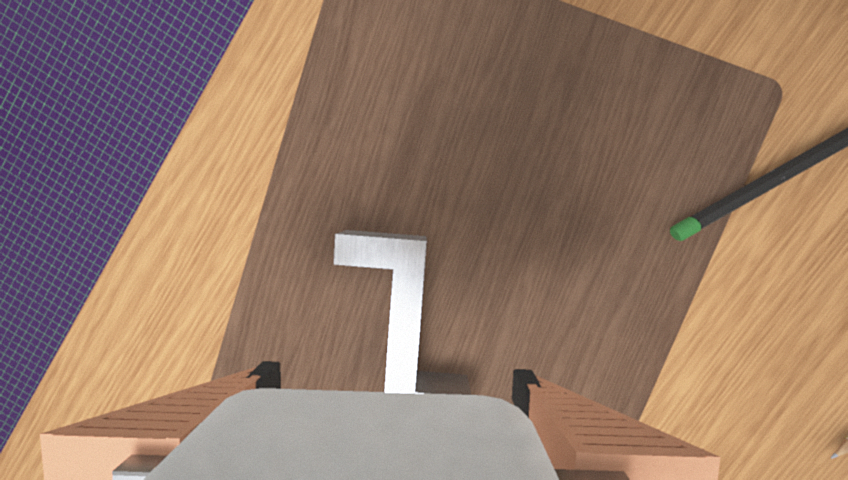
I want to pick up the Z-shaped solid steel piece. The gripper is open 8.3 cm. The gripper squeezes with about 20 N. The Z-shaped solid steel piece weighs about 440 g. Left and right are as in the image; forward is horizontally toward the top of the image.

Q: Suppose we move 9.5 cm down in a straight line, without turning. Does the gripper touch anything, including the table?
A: Yes
